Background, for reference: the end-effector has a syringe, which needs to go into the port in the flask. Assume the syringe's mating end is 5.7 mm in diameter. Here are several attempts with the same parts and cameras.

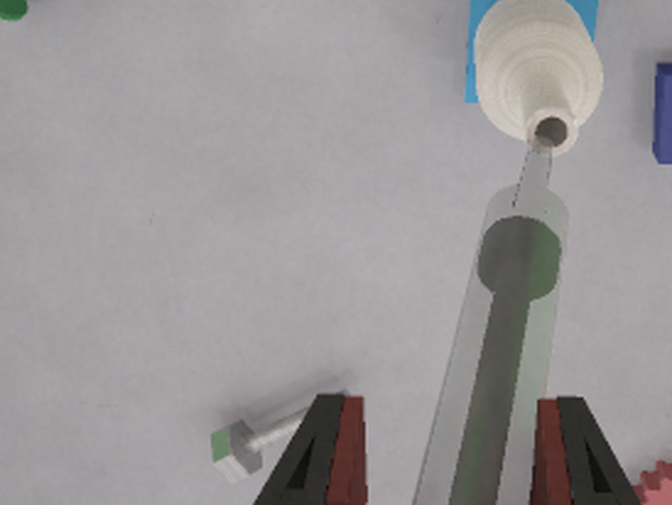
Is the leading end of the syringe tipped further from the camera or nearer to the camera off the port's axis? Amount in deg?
nearer, 9°
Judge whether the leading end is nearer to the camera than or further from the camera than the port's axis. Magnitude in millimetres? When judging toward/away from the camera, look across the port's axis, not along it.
further, 1.8 mm
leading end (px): (541, 146)
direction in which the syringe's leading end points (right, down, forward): [0.18, -0.61, 0.77]

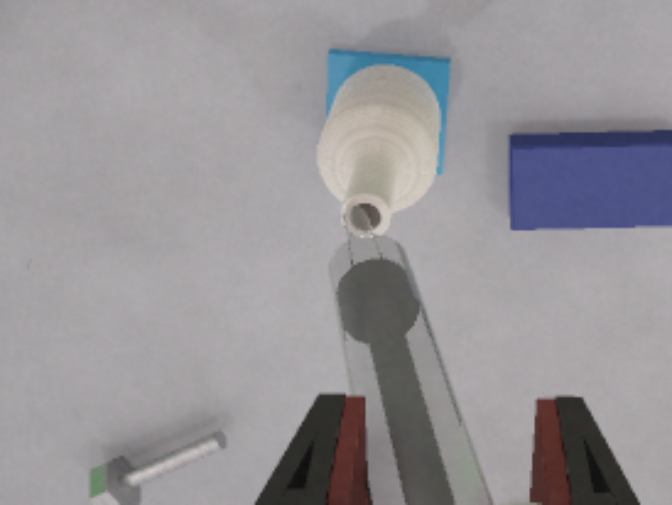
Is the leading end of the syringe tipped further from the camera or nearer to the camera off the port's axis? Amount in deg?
further, 4°
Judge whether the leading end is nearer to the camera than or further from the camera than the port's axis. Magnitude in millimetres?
nearer, 0.9 mm
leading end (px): (355, 217)
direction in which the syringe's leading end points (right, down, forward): [-0.22, -0.42, 0.88]

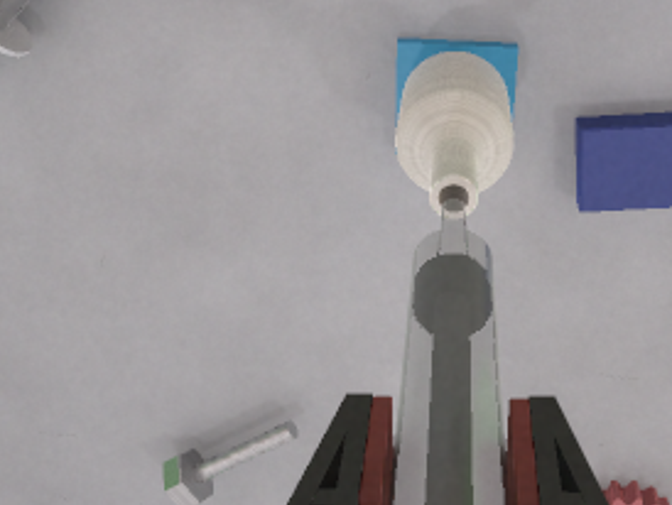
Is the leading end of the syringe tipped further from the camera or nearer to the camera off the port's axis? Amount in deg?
0°
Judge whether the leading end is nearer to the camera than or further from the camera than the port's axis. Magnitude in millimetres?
0.0 mm
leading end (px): (453, 208)
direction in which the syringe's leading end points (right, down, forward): [0.00, -0.44, 0.90]

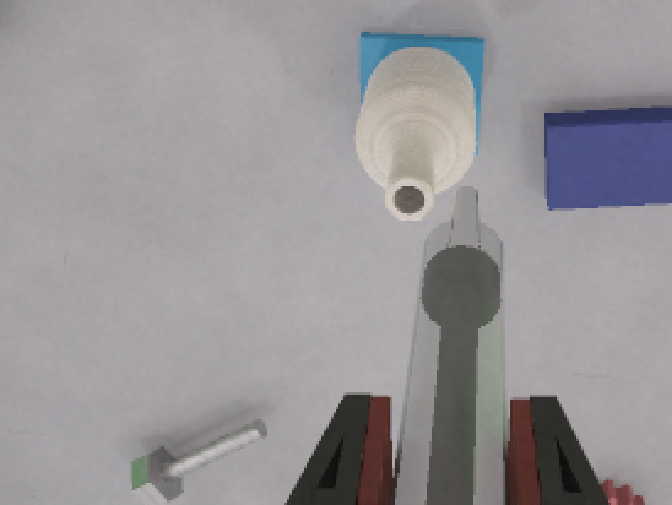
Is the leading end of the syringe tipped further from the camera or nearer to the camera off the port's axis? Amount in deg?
nearer, 1°
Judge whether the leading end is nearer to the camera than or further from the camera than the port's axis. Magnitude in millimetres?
nearer, 1.7 mm
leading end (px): (466, 196)
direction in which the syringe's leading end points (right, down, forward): [0.03, -0.48, 0.88]

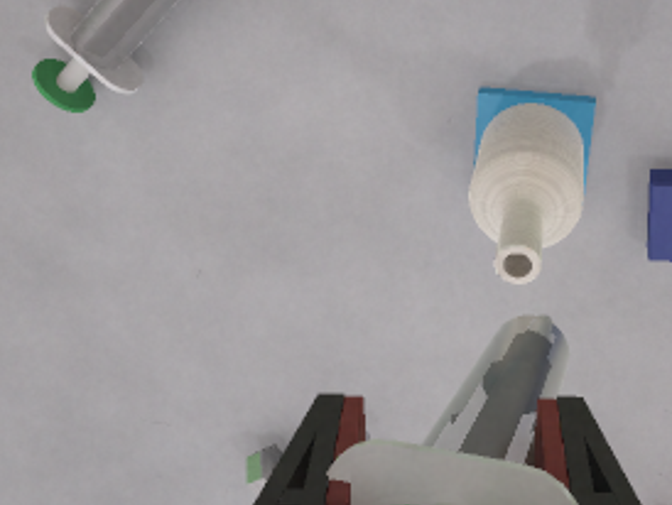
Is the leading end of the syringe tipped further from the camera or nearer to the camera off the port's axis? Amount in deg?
further, 22°
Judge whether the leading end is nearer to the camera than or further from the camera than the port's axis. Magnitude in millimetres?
further, 5.7 mm
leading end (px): (543, 325)
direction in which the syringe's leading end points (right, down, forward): [0.20, -0.11, 0.97]

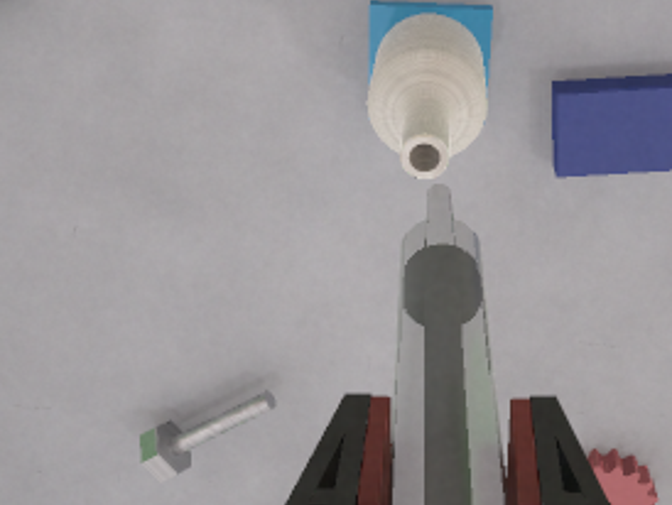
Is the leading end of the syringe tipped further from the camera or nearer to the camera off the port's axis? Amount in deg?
nearer, 2°
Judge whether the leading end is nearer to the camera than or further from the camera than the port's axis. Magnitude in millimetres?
further, 4.7 mm
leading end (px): (438, 194)
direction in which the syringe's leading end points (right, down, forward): [-0.04, -0.48, 0.87]

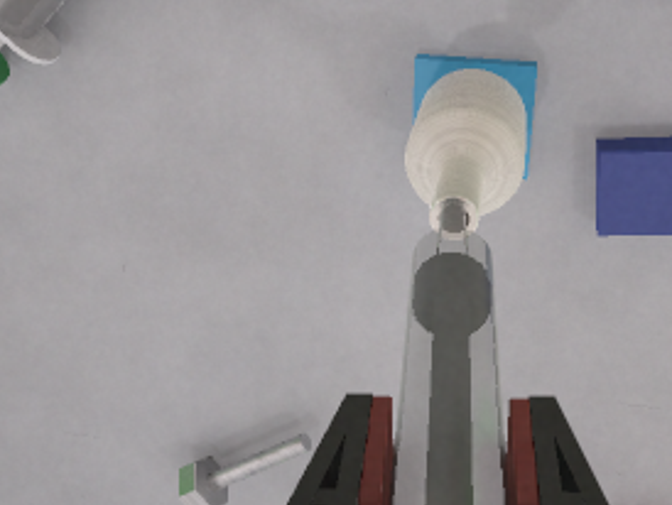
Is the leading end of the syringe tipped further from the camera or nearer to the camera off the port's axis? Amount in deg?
0°
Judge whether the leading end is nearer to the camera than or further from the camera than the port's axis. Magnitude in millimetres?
nearer, 2.7 mm
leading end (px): (452, 207)
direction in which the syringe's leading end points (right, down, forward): [0.00, -0.45, 0.89]

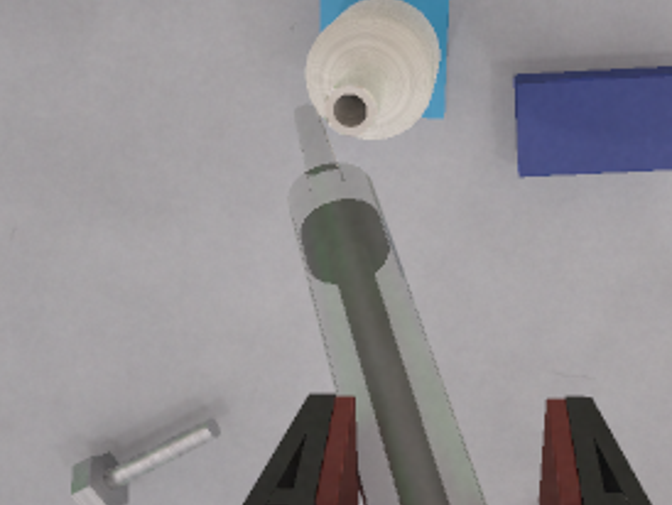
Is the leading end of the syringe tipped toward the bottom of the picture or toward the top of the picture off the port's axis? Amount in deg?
up, 24°
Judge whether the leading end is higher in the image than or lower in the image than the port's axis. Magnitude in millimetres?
higher, 0.1 mm
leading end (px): (306, 114)
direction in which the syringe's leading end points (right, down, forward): [-0.30, -0.68, 0.67]
